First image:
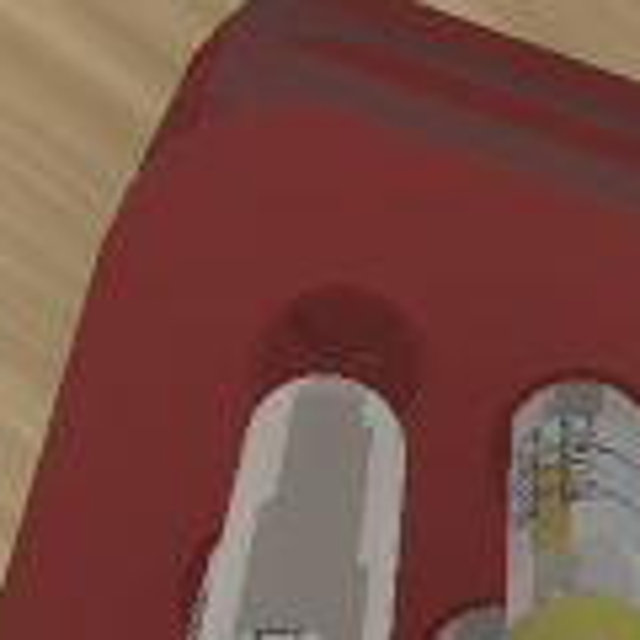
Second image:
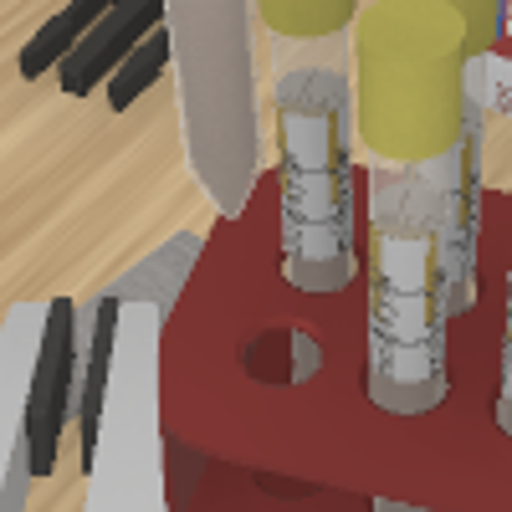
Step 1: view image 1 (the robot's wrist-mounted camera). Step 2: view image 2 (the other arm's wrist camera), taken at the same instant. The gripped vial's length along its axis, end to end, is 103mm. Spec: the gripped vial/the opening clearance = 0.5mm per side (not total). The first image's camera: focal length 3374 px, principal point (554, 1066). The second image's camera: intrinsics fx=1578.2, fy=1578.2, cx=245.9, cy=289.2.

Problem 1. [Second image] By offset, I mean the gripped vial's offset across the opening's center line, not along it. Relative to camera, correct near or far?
Near

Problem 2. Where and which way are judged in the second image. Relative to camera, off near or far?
Far

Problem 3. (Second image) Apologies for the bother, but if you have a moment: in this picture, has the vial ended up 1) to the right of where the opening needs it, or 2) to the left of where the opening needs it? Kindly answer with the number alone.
2

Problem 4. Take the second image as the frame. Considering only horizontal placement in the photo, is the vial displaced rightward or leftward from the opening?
It's displaced leftward.
